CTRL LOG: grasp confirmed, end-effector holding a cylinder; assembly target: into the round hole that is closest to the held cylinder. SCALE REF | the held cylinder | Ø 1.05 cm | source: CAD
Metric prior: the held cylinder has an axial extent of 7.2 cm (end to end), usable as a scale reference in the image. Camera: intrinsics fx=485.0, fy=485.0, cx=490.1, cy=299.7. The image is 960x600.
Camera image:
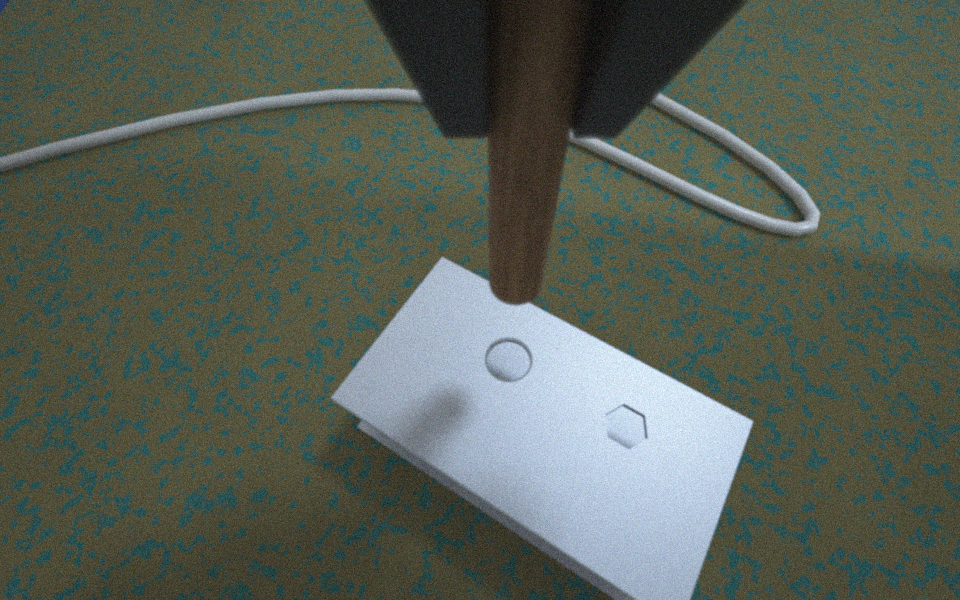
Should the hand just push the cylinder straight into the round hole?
Yes. It's lined up and straight, so push it straight in.
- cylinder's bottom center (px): [515, 281]
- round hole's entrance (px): [508, 359]
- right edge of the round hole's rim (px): [530, 361]
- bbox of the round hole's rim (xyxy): [487, 339, 530, 379]
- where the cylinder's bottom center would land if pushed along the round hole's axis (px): [508, 359]
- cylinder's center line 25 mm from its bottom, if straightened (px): [522, 198]
